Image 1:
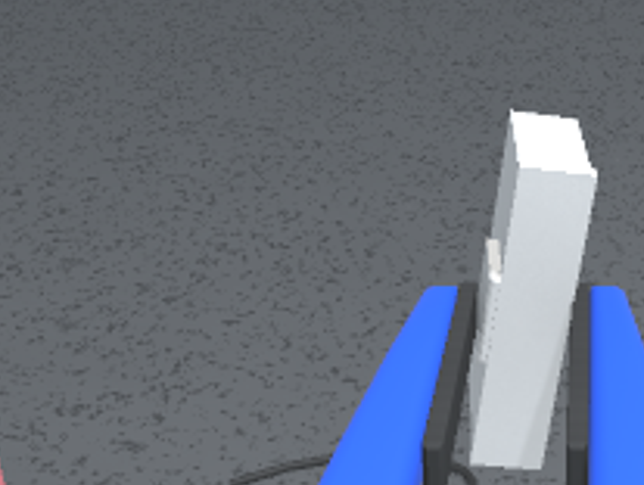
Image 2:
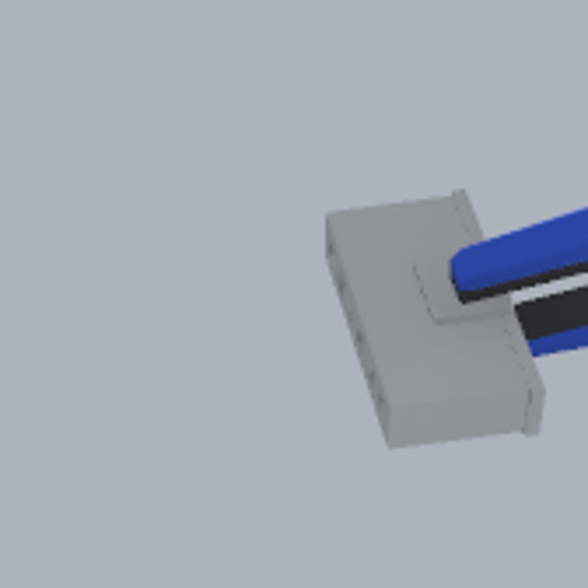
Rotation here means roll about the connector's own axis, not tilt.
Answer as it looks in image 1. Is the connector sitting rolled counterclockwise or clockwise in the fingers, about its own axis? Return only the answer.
Clockwise

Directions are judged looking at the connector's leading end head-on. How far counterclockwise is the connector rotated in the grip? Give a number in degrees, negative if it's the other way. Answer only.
10
